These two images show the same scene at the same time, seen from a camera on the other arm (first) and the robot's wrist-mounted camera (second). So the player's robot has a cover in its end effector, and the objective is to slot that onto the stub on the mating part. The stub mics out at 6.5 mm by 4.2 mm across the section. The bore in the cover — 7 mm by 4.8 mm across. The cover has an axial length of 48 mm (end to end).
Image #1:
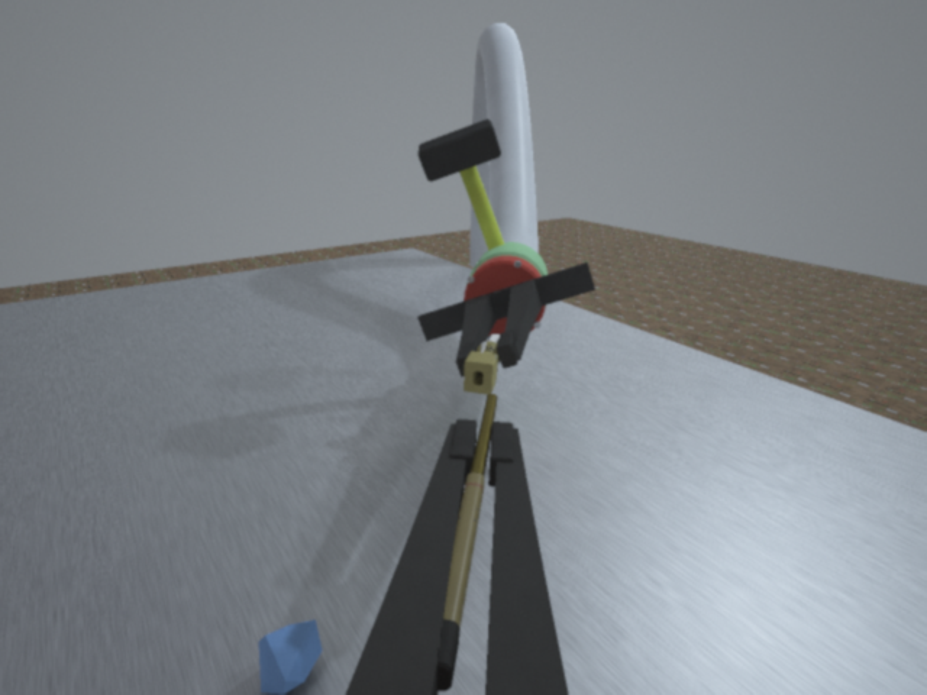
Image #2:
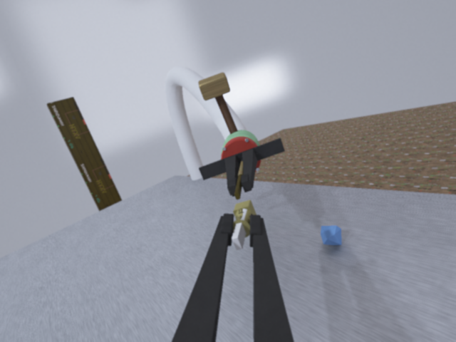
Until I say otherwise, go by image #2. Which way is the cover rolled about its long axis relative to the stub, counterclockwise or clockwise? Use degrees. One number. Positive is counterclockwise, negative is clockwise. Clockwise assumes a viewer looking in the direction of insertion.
0
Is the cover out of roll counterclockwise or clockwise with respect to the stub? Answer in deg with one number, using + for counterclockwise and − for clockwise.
0
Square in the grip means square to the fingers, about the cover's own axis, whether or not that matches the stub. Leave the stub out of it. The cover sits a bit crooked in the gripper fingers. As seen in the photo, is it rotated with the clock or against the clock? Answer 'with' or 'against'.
against
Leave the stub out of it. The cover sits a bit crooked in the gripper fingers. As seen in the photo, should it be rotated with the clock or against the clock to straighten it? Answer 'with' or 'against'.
with
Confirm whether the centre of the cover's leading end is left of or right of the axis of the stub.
right
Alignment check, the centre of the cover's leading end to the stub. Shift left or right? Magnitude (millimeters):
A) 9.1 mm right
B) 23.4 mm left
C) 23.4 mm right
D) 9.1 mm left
D
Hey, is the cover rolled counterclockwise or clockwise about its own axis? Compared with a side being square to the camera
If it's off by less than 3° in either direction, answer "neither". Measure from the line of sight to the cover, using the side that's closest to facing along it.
counterclockwise
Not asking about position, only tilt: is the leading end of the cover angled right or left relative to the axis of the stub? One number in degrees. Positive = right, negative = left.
5
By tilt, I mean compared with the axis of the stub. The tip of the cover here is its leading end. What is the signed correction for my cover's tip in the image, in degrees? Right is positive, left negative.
-5°
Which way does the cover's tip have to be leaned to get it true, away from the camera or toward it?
Away
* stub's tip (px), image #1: (491, 400)
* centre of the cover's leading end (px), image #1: (478, 378)
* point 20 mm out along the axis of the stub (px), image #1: (495, 380)
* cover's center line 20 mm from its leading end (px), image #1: (486, 361)
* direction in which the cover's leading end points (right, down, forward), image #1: [-0.23, 0.35, -0.91]
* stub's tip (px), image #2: (237, 196)
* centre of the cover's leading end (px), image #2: (246, 210)
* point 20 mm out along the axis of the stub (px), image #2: (235, 205)
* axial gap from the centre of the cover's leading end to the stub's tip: 27.6 mm
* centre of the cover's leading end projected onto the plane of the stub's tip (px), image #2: (247, 196)
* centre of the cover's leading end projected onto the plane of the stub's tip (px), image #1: (470, 406)
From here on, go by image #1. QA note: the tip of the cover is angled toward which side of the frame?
Left
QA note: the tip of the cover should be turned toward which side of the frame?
Right
